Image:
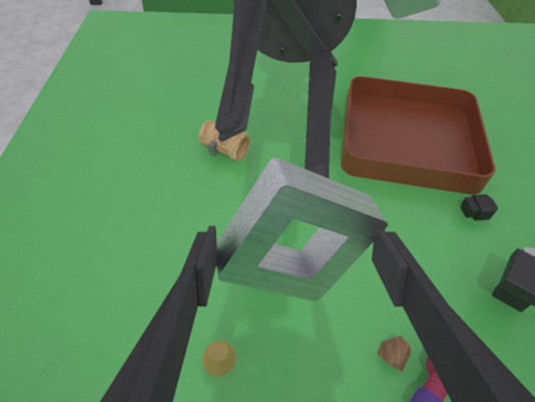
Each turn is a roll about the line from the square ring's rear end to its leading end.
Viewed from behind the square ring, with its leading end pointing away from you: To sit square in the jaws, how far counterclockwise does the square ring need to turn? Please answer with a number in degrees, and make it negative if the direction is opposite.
31
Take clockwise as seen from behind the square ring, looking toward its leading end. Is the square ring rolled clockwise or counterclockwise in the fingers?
clockwise
